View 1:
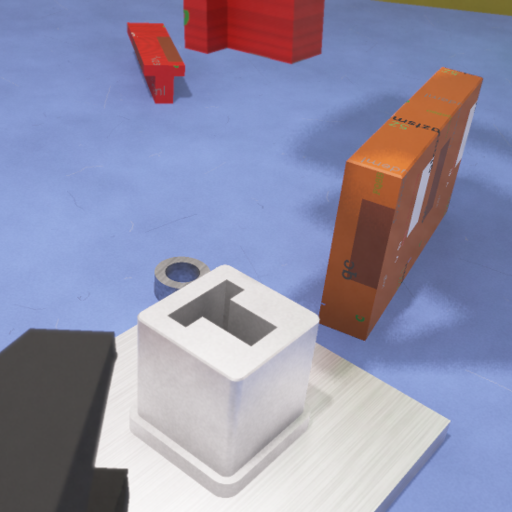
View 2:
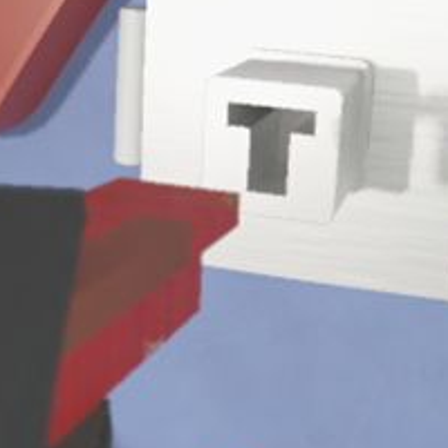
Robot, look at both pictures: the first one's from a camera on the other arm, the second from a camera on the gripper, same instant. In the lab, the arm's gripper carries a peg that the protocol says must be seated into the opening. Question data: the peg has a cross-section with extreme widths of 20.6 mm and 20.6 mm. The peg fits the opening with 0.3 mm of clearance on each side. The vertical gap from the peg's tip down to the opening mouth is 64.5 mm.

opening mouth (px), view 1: x=230, y=316
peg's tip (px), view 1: x=262, y=48
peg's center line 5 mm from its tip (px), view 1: x=263, y=20
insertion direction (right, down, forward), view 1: [-0.12, 0.82, 0.56]
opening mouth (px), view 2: x=268, y=150
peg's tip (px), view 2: x=176, y=246
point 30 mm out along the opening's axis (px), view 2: x=230, y=184
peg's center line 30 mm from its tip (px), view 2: x=98, y=297
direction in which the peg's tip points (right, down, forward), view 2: [0.21, -0.12, 0.97]
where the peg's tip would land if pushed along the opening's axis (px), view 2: x=274, y=154
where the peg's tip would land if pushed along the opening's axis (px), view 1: x=236, y=315
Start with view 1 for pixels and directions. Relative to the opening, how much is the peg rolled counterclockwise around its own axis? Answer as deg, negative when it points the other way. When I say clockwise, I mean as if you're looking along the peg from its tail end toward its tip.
1
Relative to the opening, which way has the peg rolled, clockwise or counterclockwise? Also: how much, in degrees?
counterclockwise, 1°
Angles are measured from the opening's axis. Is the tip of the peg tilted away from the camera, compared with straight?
No
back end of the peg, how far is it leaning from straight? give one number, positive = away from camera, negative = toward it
+3°
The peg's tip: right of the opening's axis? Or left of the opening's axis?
right
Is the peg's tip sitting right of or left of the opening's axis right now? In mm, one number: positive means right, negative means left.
1.4
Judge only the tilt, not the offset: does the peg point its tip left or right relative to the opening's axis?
right
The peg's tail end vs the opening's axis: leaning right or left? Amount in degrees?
left, 4°
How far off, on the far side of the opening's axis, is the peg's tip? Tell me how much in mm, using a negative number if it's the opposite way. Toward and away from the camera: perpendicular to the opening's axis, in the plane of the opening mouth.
0.5
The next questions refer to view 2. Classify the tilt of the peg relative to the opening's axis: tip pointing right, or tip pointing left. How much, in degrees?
0°
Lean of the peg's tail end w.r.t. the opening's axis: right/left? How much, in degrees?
0°
